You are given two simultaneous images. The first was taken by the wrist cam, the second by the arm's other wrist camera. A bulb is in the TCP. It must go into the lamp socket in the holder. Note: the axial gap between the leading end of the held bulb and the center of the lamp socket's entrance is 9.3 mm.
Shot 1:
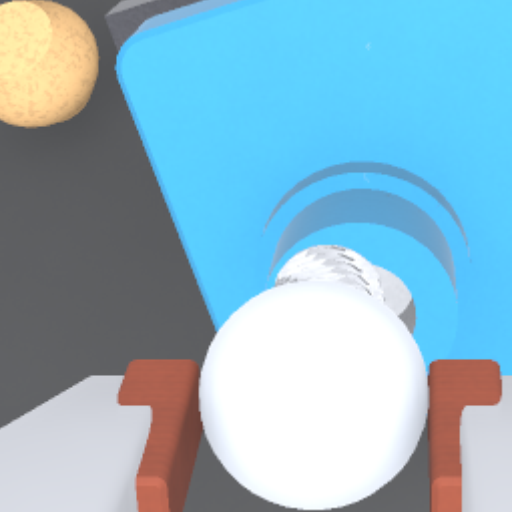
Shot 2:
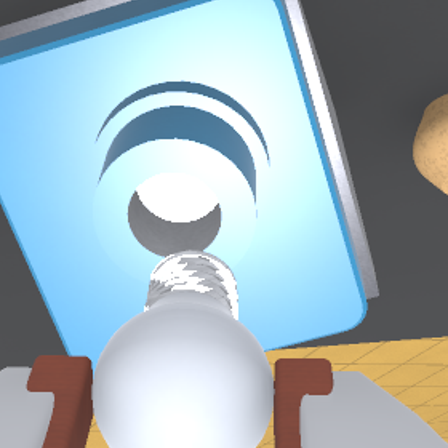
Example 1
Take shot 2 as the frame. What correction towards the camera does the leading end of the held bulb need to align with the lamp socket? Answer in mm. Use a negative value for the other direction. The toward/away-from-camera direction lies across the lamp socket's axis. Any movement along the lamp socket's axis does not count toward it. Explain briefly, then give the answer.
Shot 2: leading end at x=193, y=288, lamp socket at x=174, y=216
Shot 1: leading end at x=328, y=295, lamp socket at x=359, y=316
Let g be the gap along the axis, d the offset away from shot 2's camera, and s the offset to the right in shot 2
s ≈ 3.6 mm
In shot 2 it looks 9.0 mm out along the axis: 0.42 g + 0.91 d - 0.02 s = 9.0
In shot 1 it looks -2.0 mm out along the axis: 0.37 g - 0.93 d - 0.03 s = -2.0
Solving: g = 9.2 mm, d = 5.7 mm
=> 5.7
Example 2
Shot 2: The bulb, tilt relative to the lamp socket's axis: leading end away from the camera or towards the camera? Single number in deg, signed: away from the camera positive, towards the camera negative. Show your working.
If it were straight, the bulb would be seen about 28° from end-on
It's seen about 28° from end-on
Its rear end leans 28 - 28 = 0°
=> 0
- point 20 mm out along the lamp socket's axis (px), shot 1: x=353, y=390
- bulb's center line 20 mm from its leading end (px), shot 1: x=317, y=371
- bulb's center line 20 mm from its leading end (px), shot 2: x=185, y=369
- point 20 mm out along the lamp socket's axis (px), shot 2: x=164, y=285
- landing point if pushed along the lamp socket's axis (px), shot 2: x=196, y=257
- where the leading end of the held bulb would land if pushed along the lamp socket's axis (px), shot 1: x=333, y=265
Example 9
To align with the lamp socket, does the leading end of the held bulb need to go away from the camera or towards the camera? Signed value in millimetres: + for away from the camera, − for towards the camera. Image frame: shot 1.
5.7
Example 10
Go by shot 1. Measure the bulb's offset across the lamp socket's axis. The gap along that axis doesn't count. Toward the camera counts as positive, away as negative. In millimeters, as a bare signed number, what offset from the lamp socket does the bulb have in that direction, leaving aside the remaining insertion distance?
5.7
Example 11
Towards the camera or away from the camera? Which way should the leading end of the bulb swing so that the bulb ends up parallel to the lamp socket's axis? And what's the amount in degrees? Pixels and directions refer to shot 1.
0°
